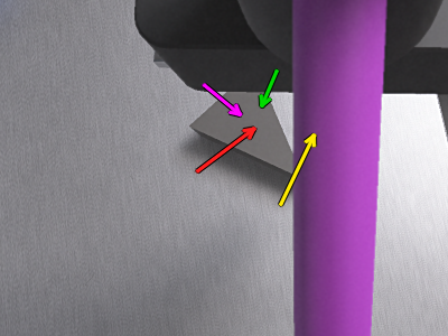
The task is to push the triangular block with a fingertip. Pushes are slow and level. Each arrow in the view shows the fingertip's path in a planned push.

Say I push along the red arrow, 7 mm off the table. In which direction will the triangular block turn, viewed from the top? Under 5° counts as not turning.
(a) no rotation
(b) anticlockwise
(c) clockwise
c
